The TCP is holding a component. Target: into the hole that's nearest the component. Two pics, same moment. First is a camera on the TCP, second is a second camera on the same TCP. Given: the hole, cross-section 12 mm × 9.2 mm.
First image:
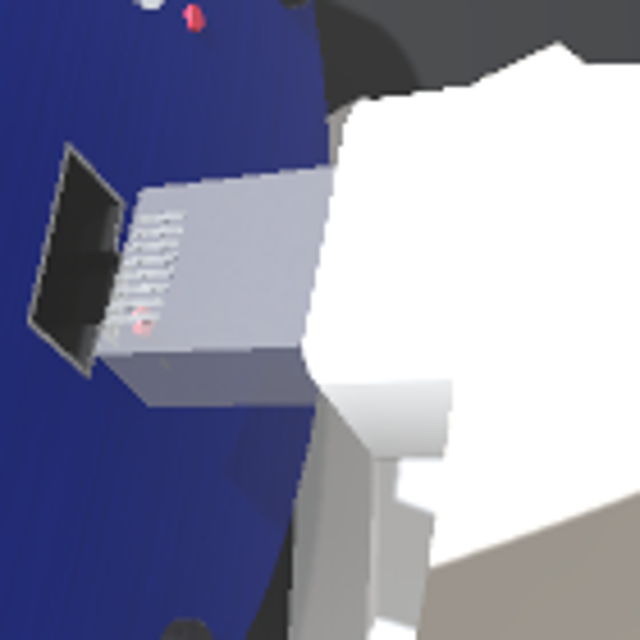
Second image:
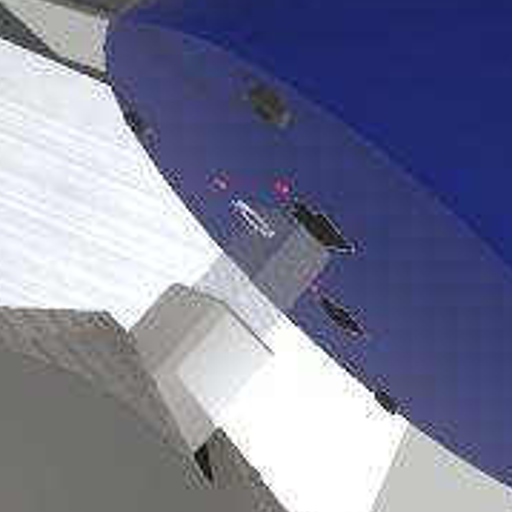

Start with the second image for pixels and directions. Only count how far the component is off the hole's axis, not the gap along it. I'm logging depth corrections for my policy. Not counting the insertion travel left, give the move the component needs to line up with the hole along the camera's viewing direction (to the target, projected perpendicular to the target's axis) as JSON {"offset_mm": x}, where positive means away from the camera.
{"offset_mm": 2.4}
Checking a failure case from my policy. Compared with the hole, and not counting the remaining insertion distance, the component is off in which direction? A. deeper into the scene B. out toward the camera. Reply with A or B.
B
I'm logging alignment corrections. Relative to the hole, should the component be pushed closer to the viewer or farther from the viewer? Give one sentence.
It should be pushed farther from the viewer.
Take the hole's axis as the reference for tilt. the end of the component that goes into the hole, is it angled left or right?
left
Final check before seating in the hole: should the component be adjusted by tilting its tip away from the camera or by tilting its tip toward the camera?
It should be adjusted by tilting its tip 2° toward the camera.
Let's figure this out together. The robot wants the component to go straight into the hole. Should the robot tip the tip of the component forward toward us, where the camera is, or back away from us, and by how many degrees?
Forward toward us, 2 degrees.
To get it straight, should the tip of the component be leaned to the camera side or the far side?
Lean it 2° to the camera side.
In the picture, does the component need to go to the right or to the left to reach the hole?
It needs to go to the right.
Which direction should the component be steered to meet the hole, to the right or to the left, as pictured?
It should be steered to the right.
